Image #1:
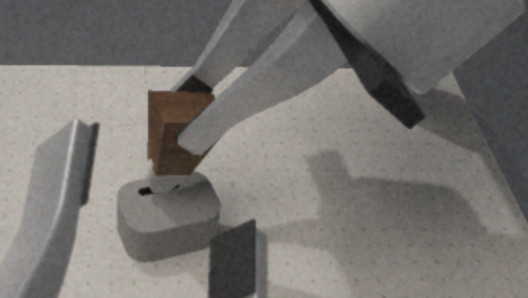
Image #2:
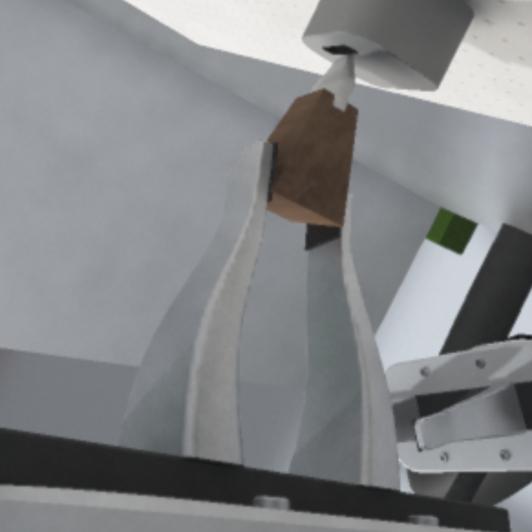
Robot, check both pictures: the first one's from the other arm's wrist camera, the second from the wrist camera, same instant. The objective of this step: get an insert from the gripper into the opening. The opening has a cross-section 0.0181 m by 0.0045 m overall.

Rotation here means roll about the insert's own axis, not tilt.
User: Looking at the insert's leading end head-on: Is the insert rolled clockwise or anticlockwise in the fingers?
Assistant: clockwise
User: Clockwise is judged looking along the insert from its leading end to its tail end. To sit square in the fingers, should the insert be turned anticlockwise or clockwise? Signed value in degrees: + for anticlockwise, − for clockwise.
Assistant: 10
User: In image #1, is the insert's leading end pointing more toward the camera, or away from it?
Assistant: away
